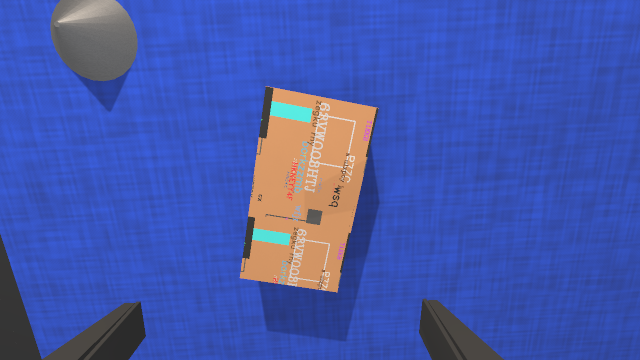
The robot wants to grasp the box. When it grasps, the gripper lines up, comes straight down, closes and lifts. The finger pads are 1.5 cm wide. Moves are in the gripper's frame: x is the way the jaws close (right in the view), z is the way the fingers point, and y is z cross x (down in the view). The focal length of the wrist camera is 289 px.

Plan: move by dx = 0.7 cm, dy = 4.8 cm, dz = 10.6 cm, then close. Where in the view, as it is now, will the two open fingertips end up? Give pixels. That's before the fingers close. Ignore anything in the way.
(239, 275) and (373, 274)

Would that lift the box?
No.
